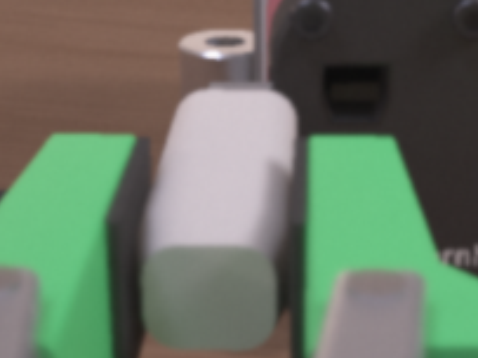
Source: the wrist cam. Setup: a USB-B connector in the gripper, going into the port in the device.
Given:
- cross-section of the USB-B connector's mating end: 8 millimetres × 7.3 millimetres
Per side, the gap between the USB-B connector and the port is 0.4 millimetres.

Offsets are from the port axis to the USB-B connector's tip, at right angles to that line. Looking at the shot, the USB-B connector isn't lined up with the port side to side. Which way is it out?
Left
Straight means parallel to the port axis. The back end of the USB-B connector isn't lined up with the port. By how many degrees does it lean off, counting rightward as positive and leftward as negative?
-3°
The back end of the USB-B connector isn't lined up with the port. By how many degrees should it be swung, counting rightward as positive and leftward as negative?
+3°
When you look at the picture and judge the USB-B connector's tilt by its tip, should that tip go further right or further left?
The tip should go further left.
